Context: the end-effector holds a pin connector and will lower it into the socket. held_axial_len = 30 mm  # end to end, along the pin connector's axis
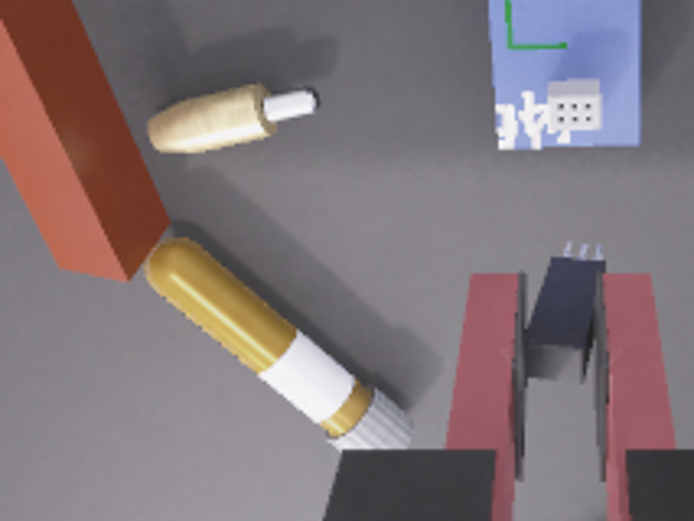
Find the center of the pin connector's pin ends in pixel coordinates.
[585, 252]
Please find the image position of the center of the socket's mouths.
[574, 113]
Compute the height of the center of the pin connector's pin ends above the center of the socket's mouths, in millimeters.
29
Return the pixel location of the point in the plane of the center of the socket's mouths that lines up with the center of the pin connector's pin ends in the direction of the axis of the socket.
[581, 171]
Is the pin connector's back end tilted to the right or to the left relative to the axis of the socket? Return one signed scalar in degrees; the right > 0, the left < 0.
-10.0
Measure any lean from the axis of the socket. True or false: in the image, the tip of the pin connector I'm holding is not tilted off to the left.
True
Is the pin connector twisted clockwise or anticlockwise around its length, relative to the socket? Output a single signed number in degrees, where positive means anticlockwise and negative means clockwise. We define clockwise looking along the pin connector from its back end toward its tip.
-2.1
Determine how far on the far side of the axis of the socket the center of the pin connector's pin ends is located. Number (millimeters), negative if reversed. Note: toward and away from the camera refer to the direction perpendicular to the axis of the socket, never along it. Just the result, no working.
12
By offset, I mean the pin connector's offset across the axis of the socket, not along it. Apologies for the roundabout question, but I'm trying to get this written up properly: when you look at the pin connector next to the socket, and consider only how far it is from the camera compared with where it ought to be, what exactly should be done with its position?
Move it closer to the camera
